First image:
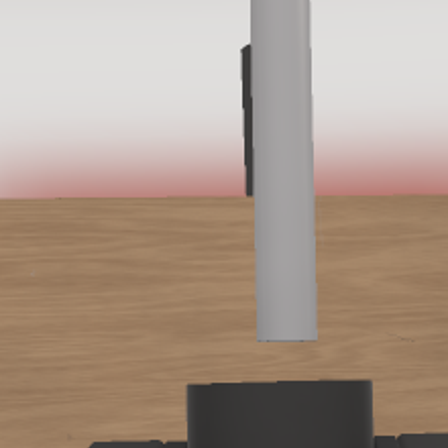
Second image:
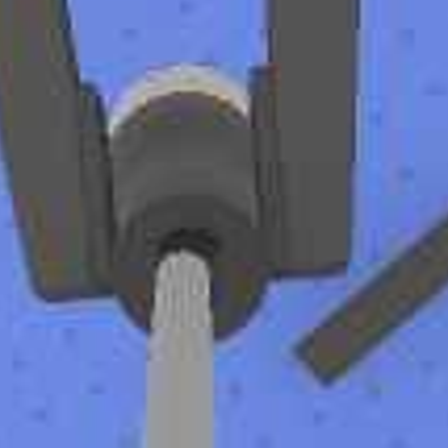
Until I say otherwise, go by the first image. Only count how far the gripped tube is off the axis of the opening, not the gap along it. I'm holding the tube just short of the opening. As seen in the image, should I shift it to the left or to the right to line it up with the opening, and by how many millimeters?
To the left, 0.7 mm
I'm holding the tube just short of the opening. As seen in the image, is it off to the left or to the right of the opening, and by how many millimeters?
To the right, 0.7 mm
